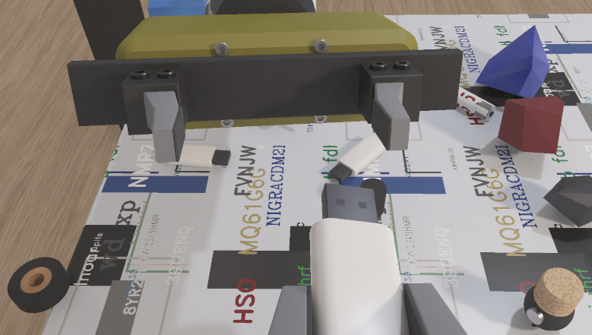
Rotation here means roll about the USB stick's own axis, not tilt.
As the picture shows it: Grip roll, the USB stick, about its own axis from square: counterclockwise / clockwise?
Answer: Clockwise
